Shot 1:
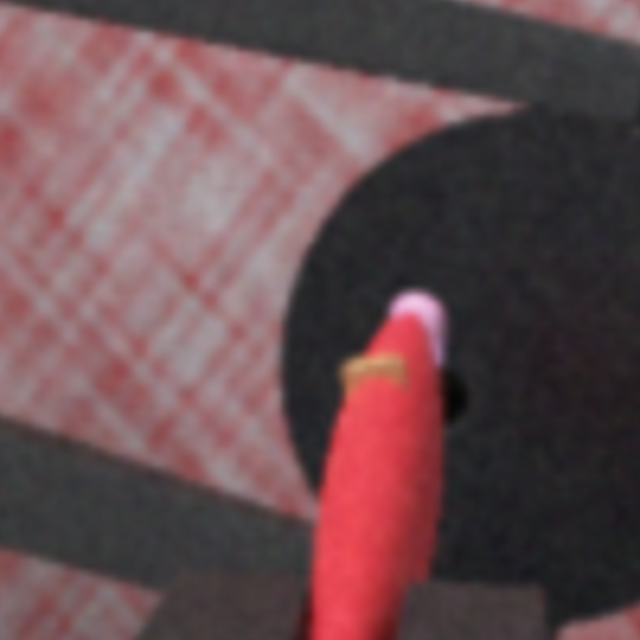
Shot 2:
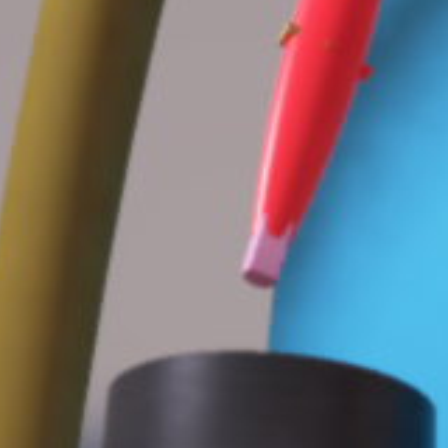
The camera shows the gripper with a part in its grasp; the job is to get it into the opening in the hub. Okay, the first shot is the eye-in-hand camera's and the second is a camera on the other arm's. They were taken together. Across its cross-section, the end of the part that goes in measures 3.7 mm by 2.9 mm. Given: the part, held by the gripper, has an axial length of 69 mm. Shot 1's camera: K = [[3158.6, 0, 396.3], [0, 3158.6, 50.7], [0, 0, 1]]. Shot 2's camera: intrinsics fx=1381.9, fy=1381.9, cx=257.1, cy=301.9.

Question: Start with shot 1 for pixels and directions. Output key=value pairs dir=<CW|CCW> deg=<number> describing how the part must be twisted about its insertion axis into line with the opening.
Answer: dir=CW deg=20

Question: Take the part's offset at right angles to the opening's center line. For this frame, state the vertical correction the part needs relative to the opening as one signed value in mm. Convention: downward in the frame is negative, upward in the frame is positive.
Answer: -5 mm

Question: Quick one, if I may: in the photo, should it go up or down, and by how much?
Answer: Down, 5 mm

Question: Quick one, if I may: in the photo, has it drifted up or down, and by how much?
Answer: Up, 5 mm

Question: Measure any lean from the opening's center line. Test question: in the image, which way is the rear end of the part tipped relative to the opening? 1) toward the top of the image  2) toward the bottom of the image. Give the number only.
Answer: 2

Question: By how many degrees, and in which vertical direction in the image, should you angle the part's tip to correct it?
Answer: 11° down

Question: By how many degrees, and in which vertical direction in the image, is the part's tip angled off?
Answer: 11° up

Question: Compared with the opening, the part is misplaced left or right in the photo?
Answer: Right

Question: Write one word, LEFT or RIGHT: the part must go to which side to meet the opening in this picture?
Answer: LEFT

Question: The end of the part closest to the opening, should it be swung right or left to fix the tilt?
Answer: It should be swung right.

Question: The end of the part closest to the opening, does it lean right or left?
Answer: It leans left.
